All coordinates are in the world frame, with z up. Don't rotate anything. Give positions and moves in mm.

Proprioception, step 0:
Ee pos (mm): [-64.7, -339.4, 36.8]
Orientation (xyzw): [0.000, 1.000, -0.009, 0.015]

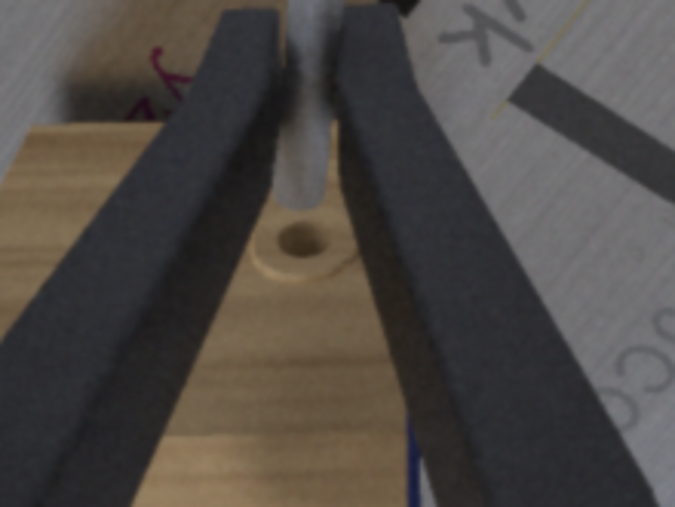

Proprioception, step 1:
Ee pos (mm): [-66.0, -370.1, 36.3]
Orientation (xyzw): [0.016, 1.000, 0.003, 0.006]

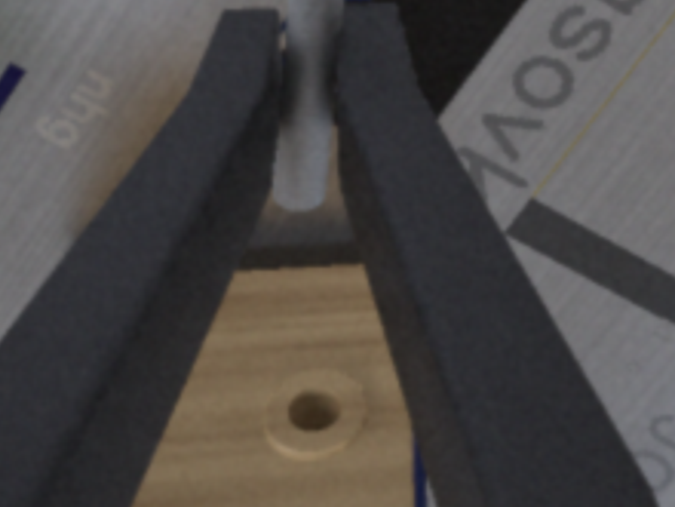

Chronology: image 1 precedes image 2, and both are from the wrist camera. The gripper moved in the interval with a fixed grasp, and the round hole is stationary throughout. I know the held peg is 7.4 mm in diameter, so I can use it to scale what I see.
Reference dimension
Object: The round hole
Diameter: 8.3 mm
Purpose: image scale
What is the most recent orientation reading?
[0.016, 1.000, 0.003, 0.006]
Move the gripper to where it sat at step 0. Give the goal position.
[-64.7, -339.4, 36.8]
